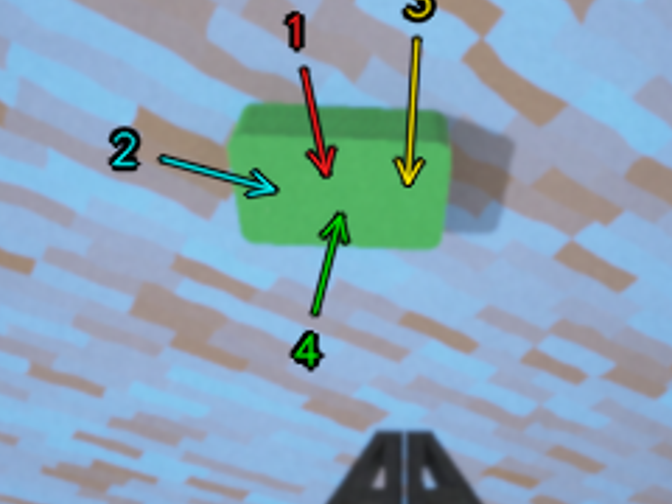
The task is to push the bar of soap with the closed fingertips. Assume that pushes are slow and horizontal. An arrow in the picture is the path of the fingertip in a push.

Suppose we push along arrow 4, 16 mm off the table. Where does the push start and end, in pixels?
From (315, 313) to (339, 216)

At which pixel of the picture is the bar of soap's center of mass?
(343, 178)

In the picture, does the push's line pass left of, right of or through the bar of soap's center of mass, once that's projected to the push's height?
Through it

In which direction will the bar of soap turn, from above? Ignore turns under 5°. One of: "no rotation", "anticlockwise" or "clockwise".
no rotation
